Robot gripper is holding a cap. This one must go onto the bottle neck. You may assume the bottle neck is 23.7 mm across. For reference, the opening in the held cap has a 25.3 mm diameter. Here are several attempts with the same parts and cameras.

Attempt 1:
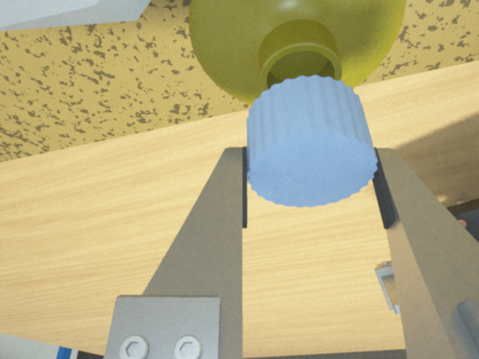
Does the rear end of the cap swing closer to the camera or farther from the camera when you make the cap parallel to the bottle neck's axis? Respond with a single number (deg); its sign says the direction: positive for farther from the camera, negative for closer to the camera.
0
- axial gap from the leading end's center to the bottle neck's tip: 13.3 mm

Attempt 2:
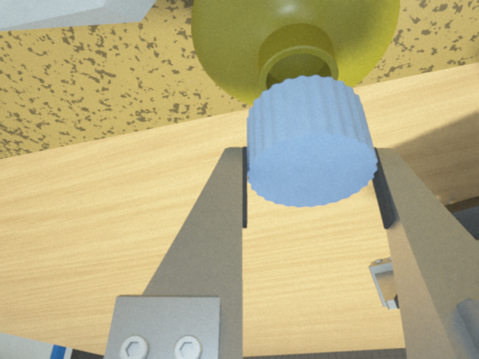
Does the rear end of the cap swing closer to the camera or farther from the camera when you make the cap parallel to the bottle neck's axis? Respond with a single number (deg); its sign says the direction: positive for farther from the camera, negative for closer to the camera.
0
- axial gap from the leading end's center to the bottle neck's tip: 16.4 mm

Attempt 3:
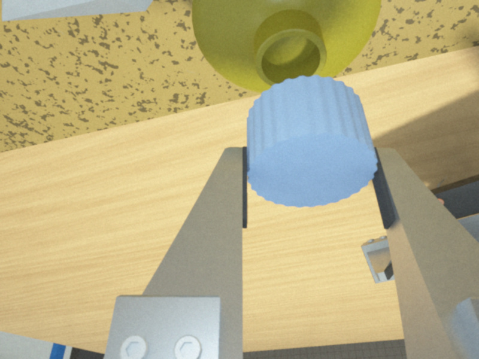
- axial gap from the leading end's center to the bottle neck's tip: 30.2 mm

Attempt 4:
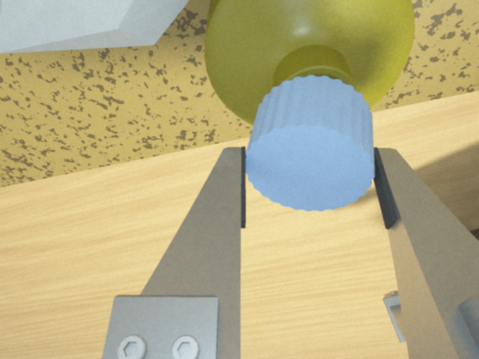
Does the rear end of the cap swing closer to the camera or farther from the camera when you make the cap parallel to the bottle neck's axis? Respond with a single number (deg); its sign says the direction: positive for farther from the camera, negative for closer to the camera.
+4
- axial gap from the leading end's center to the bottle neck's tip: 9.8 mm
